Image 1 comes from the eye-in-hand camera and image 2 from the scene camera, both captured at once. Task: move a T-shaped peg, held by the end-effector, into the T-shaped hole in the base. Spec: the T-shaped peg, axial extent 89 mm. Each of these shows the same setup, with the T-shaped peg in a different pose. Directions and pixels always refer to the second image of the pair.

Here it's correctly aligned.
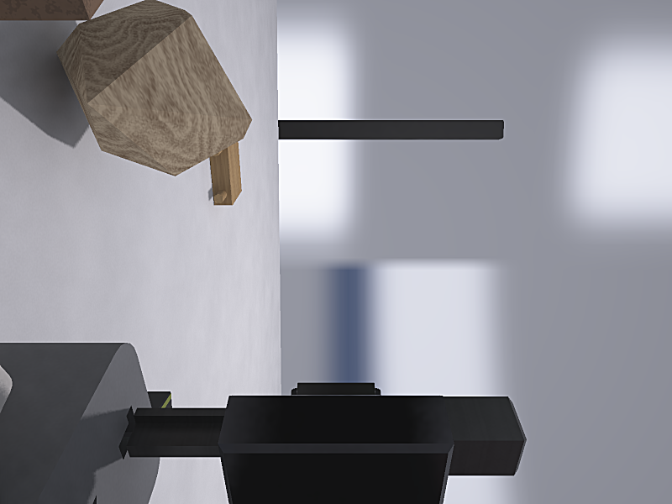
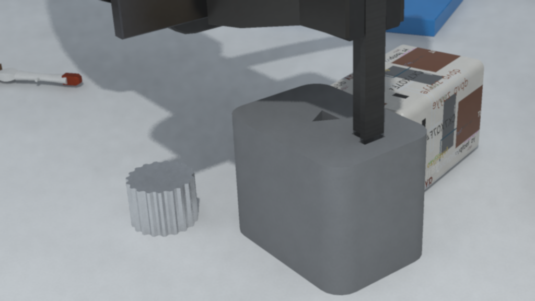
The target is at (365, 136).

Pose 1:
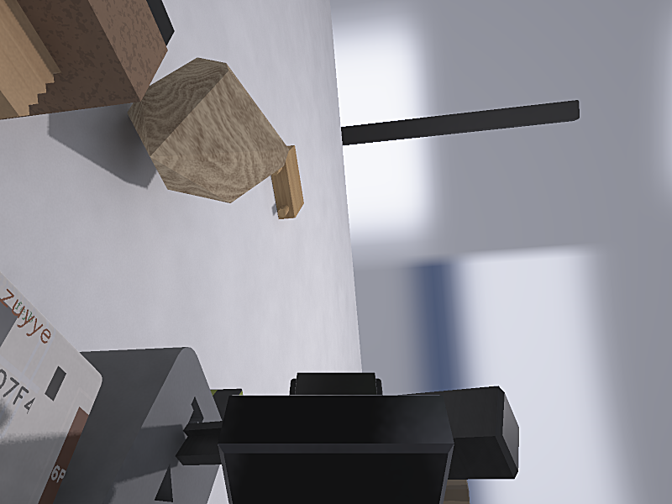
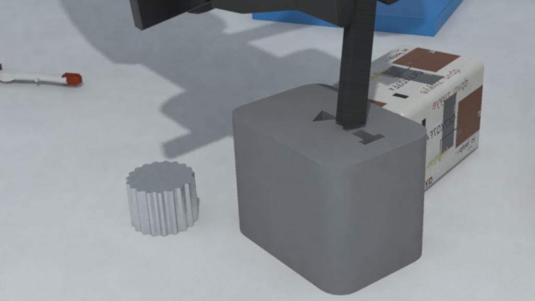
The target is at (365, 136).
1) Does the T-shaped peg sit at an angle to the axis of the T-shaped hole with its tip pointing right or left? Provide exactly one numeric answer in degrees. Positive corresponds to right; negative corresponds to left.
-5.1
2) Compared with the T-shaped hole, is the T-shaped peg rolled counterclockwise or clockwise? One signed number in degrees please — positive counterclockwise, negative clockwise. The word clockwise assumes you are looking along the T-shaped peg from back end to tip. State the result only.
-1.3
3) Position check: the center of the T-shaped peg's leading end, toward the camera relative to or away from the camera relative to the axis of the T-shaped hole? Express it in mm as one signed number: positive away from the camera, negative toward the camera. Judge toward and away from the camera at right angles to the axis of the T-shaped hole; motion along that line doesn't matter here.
8
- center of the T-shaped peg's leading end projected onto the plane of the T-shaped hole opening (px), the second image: (347, 126)

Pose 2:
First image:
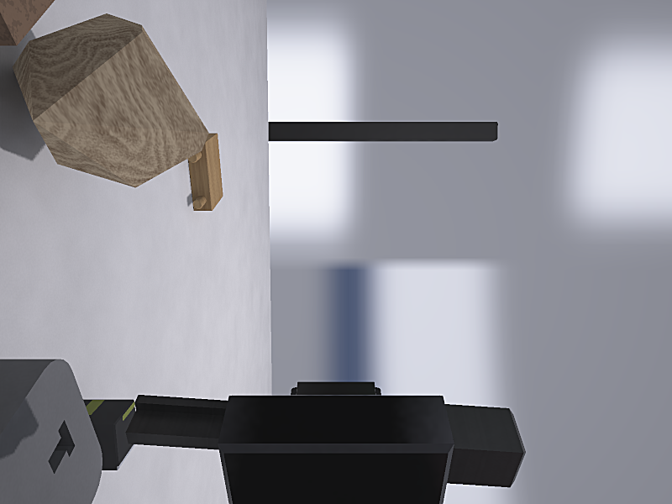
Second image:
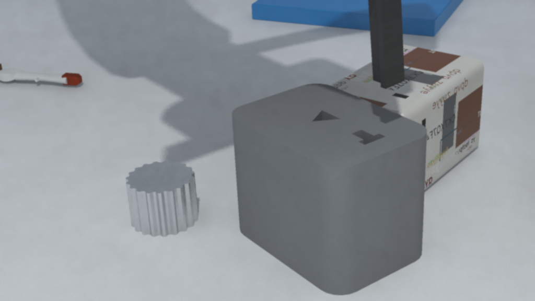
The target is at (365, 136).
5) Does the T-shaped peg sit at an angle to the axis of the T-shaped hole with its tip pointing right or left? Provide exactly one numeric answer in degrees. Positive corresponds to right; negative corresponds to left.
3.7
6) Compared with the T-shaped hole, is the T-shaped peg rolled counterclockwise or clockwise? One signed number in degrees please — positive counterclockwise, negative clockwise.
0.0
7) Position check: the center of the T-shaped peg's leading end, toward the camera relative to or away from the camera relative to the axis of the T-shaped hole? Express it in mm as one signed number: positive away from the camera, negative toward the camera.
4
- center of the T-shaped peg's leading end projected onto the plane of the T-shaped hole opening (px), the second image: (385, 131)

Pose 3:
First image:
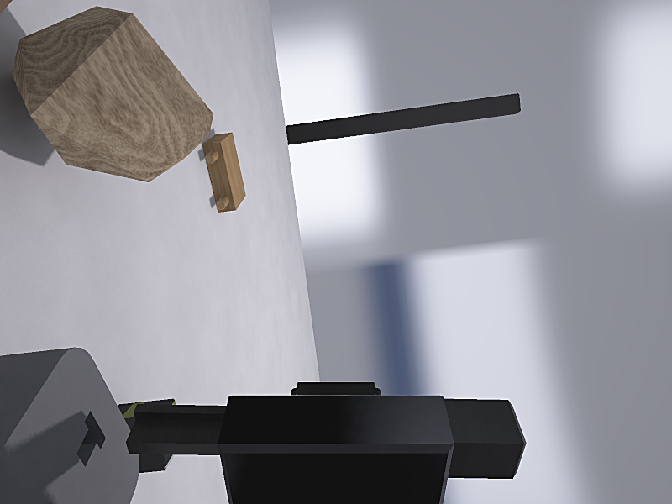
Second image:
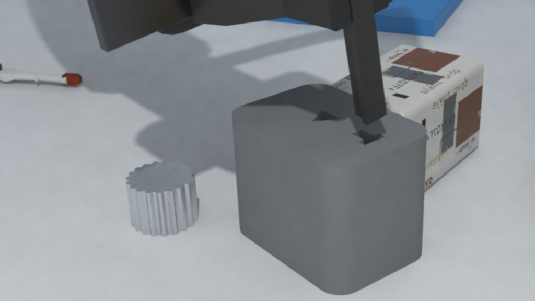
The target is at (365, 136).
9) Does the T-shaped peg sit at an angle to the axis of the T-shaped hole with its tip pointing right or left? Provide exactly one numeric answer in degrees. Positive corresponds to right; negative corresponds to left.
7.1
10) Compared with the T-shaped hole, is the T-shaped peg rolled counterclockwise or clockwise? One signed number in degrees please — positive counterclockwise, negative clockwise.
0.0
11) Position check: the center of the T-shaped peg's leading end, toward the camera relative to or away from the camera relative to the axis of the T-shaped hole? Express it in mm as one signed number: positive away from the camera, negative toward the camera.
-3
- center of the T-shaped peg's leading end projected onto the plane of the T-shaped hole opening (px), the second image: (368, 139)

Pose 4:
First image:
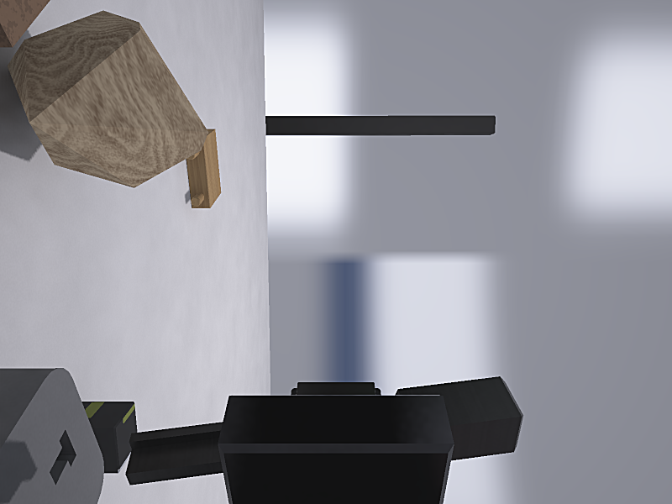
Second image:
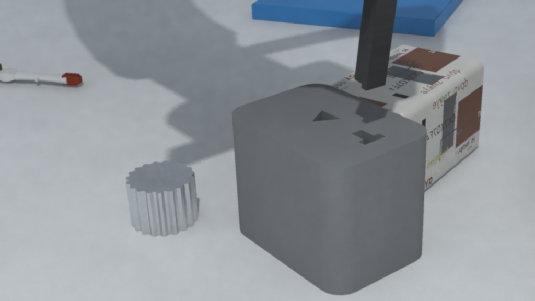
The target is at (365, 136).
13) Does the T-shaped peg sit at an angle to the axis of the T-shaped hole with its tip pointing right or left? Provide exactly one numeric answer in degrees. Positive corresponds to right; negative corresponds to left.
-6.2
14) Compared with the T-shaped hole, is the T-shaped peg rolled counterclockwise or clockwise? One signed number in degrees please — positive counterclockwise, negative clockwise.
-0.7
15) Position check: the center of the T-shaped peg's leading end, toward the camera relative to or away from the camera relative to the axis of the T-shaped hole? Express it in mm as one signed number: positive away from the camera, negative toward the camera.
5
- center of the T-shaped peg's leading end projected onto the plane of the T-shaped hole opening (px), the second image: (366, 130)
